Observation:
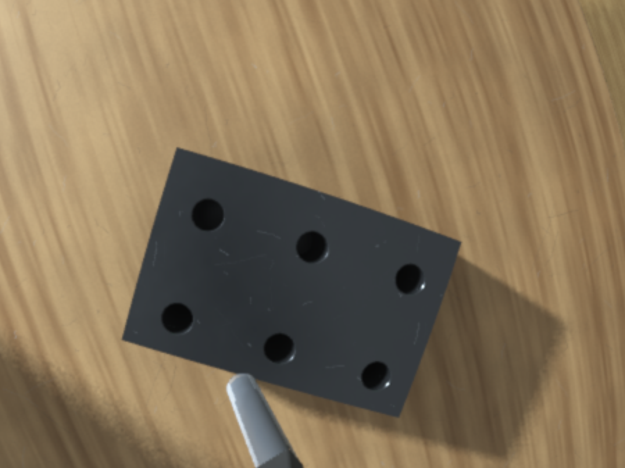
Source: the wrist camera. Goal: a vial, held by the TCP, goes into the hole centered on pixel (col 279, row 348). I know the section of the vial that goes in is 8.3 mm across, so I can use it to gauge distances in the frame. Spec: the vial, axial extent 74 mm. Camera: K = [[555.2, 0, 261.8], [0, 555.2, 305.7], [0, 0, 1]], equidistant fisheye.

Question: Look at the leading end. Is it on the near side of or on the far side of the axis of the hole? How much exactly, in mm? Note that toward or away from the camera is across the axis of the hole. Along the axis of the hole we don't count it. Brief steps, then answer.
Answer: Leading end at [241, 386], hole at [279, 348]
Gap along the axis ≈ 24.1 mm
Pushed straight in, it lands at [240, 362]
Its miss has a component of 5.2 px to the far side
Scale that way ≈ 3.1 px/mm
Offset = 5.2 / 3.1 = 1.7 mm
Answer: 1.7 mm to the far side

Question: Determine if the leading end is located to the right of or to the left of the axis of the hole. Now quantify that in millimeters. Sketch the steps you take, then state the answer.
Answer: Leading end at [241, 386], hole at [279, 348]
Gap along the axis ≈ 24.1 mm
Pushed straight in, it lands at [240, 362]
Its miss has a component of 41.4 px left
Scale that way ≈ 3.22 px/mm
Offset = 41.4 / 3.22 = 12.9 mm
Answer: 12.9 mm left

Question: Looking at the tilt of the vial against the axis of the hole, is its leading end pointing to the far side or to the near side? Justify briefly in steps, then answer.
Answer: Leading end at [241, 386]
30 mm back along its center line: [262, 431]
If it were straight, that would be at [244, 430]
The difference has a component of 4.7 px to the far side
At about 4.18 px/mm, that's 4.7 / 4.18 = 1.1 mm
Its rear end leans asin(1.1 / 30) = 2° that way, so its leading end points to the near side
Answer: Near side

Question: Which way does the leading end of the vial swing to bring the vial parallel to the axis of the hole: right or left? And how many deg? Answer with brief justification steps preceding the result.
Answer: Leading end at [241, 386]
30 mm back along its center line: [262, 431]
If it were straight, that would be at [244, 430]
The difference has a component of 16.7 px right
At about 4.58 px/mm, that's 16.7 / 4.58 = 3.6 mm
Its rear end leans asin(3.6 / 30) = 7° that way, so its leading end points left
Answer: 7 degrees right

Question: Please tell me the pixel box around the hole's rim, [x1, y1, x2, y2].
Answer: [264, 333, 295, 363]

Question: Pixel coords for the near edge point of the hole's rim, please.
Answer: [276, 334]

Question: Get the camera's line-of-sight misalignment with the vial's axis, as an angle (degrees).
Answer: 21

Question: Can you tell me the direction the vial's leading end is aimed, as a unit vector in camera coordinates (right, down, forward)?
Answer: [-0.18, -0.19, 0.96]

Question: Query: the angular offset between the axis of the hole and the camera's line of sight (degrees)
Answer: 16
